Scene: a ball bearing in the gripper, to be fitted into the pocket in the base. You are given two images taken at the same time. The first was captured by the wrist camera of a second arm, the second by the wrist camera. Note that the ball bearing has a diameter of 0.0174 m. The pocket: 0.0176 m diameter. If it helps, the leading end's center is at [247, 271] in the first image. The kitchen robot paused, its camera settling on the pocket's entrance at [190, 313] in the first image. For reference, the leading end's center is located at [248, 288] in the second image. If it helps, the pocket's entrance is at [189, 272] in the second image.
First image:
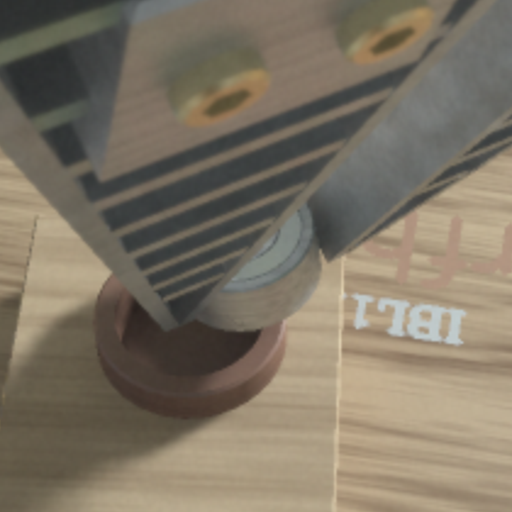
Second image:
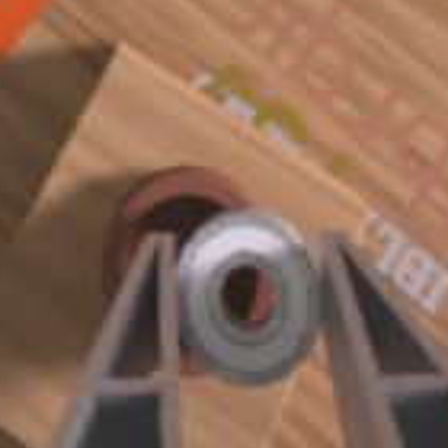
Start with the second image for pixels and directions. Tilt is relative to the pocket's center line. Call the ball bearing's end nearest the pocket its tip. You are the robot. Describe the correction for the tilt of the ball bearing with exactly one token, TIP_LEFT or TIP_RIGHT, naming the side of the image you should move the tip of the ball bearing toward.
TIP_LEFT
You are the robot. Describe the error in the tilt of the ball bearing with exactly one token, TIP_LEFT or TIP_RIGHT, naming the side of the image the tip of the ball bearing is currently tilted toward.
TIP_RIGHT
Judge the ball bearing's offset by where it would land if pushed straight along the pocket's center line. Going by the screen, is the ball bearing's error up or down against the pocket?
The error is down on the screen.
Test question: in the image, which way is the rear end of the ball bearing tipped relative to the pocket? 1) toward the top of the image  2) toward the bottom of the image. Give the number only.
1
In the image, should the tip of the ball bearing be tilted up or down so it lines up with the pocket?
up
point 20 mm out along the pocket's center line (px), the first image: [181, 208]
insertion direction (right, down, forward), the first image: [-0.06, 0.58, 0.81]
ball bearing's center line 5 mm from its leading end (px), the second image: [247, 294]
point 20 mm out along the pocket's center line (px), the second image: [191, 319]
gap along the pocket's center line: 4.7 mm
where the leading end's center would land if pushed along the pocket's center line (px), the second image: [246, 278]
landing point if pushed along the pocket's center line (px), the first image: [248, 293]
